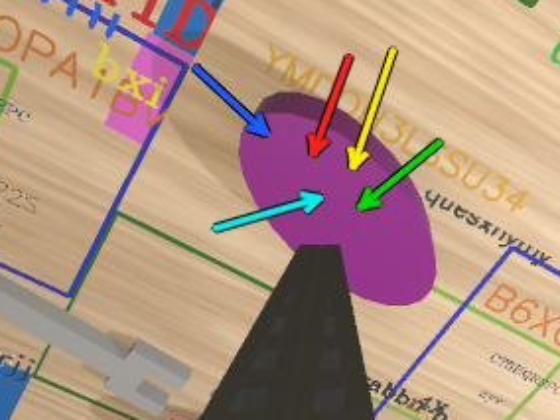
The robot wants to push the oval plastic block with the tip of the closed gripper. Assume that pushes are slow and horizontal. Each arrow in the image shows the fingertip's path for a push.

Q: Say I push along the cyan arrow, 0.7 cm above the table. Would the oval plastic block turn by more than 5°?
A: No
